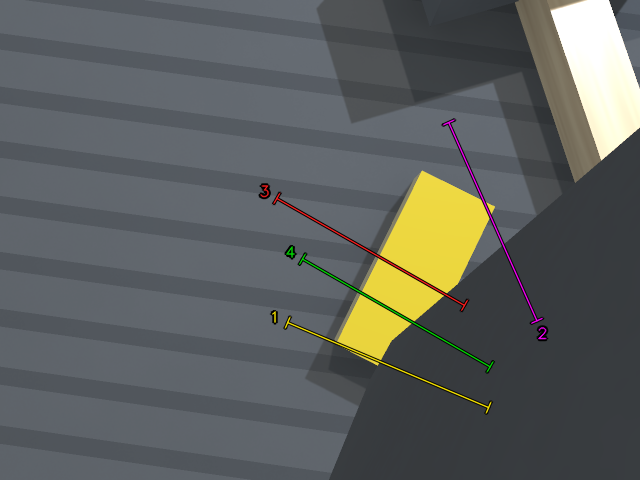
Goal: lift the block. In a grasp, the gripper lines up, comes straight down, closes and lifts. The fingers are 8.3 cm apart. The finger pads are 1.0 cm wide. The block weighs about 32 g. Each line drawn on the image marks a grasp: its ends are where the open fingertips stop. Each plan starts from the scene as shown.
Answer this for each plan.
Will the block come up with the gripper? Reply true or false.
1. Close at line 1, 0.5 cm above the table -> true
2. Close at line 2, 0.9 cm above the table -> false
